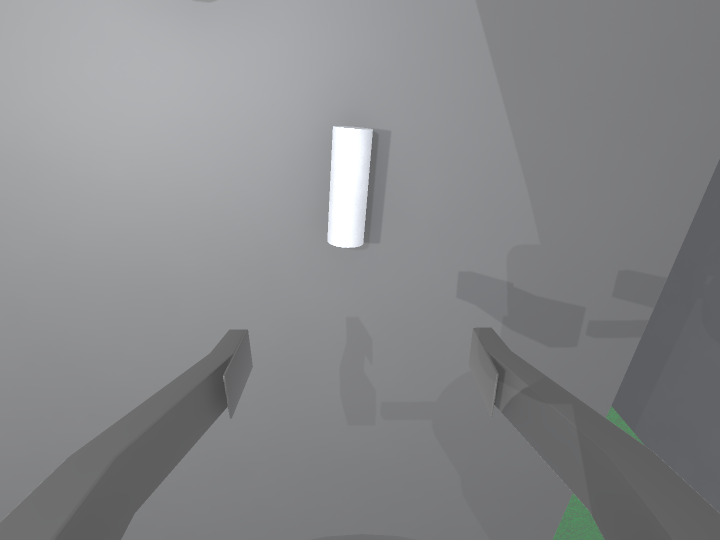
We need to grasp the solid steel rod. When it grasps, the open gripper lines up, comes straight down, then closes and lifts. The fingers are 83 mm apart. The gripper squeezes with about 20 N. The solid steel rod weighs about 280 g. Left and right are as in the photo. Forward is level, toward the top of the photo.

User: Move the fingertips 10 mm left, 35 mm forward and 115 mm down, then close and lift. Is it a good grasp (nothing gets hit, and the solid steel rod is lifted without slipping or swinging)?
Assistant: No.
